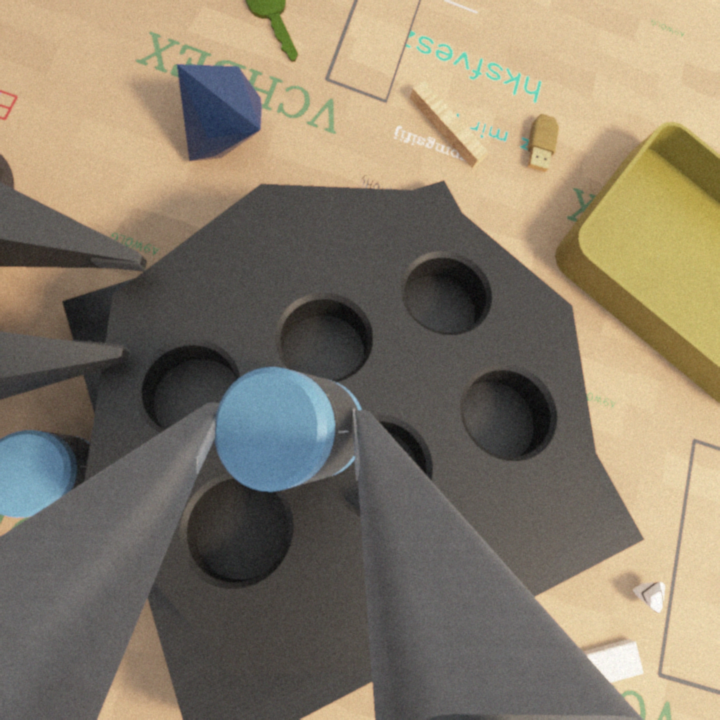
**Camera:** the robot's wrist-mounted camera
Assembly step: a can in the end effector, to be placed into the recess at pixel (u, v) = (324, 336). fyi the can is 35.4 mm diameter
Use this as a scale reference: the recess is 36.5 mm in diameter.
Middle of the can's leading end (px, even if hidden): [319, 427]
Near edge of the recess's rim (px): [321, 378]
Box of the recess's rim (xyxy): [280, 296, 368, 379]
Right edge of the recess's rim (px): [368, 339]
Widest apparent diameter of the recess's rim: 88 px
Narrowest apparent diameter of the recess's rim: 82 px
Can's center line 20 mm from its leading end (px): [298, 428]
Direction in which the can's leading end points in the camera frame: [0.27, 0.12, 0.96]
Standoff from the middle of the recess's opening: 14.0 mm
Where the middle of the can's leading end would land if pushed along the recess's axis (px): [318, 435]

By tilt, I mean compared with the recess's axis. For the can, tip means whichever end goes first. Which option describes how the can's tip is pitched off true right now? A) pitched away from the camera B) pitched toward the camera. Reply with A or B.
A

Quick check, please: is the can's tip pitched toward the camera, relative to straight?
No

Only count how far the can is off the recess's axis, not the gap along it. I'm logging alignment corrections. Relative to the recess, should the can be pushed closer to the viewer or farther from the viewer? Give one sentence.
It should be pushed farther from the viewer.

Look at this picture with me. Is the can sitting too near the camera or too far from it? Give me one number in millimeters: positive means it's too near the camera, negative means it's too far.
+41.0 mm

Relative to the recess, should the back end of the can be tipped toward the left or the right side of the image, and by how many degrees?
Toward the right side, 20 degrees
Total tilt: 24°
